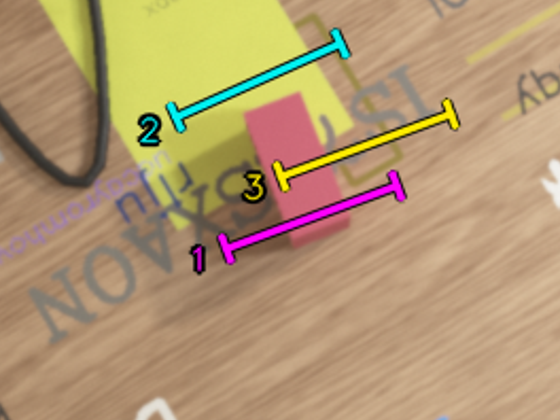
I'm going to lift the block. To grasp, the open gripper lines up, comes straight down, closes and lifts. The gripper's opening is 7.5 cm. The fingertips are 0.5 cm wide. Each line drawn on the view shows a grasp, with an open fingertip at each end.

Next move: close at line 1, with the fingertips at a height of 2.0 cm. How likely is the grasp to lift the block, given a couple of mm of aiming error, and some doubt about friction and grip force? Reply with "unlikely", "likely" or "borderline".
likely
